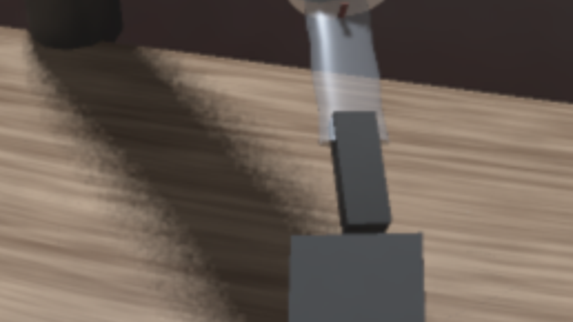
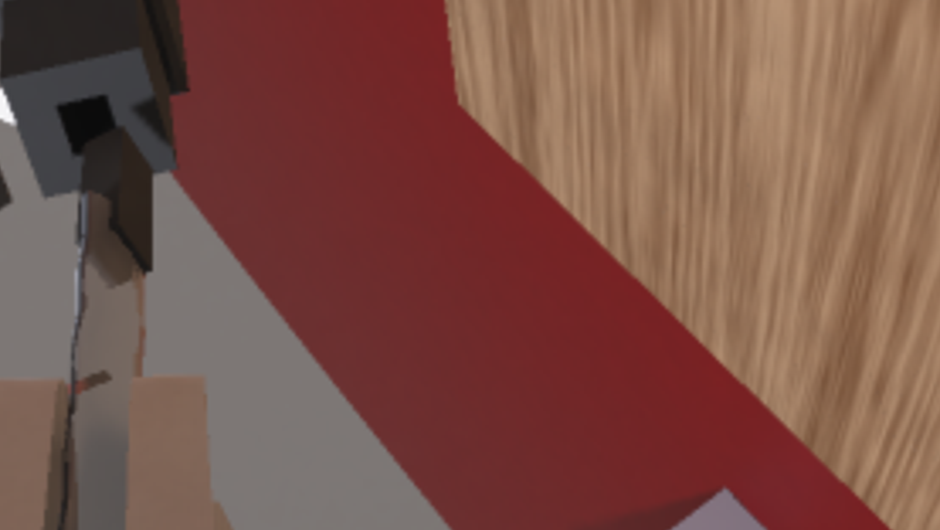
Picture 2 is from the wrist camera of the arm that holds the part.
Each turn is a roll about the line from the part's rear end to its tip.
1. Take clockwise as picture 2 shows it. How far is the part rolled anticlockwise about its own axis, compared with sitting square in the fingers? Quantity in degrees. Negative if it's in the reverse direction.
27
